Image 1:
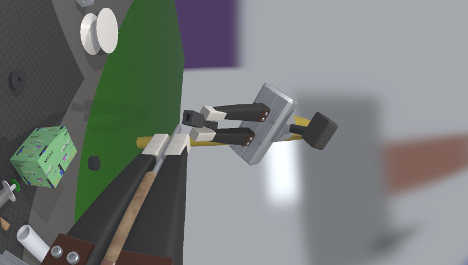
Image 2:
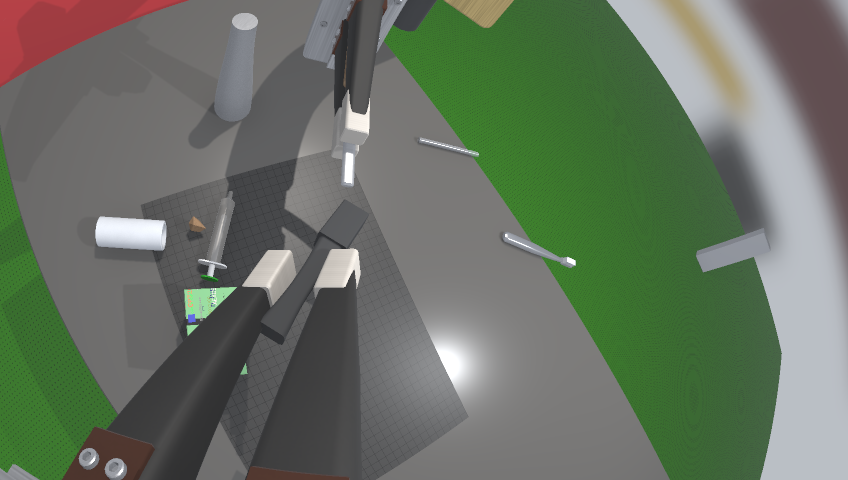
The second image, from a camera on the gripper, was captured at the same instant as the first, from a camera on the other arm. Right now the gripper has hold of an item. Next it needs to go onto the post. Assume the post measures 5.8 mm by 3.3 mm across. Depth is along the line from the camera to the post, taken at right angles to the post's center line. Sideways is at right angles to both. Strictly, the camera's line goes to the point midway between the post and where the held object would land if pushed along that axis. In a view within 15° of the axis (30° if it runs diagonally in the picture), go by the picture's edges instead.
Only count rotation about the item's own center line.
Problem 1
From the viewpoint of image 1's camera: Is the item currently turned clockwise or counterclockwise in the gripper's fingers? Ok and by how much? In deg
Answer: Counterclockwise, 29°
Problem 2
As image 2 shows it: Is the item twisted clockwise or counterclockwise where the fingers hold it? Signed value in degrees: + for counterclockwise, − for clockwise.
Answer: -29
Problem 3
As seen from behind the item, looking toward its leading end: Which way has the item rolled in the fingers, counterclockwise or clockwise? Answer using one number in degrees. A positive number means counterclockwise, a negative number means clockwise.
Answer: -29
